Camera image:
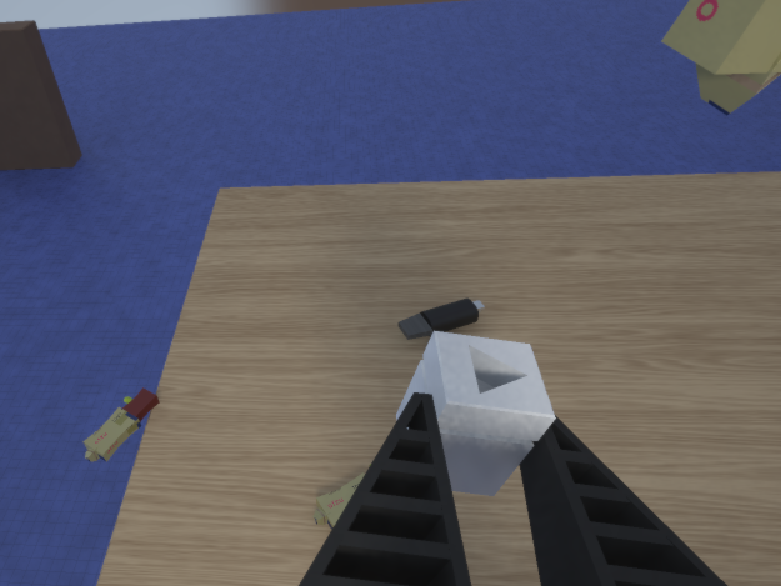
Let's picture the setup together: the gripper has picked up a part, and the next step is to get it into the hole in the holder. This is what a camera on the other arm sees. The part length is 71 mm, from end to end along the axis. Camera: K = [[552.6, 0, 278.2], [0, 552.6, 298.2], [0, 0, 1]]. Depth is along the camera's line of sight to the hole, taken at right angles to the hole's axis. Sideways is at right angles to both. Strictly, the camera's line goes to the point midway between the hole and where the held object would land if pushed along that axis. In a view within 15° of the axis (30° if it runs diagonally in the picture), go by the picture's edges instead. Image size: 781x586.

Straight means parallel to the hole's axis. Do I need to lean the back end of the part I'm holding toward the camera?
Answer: No.
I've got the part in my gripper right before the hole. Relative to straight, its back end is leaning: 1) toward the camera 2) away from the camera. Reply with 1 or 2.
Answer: 1
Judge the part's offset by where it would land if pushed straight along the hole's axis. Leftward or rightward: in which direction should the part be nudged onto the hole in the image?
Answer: Leftward
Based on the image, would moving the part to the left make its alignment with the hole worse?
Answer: No
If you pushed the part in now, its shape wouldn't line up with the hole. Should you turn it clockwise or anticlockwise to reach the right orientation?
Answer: Turn it clockwise.
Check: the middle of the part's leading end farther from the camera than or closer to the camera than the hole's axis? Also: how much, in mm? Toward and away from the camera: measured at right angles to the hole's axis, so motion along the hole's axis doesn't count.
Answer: 15.7 mm farther
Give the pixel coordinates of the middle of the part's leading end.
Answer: (722, 106)
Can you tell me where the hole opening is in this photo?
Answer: (491, 370)
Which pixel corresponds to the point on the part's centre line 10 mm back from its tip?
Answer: (770, 35)
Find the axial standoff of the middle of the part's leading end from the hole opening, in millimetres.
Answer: 53.8
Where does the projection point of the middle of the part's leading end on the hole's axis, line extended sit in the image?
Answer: (643, 116)
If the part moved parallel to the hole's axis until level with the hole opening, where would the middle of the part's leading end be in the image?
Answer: (554, 349)
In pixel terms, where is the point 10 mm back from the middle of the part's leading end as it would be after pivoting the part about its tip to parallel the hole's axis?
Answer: (771, 34)
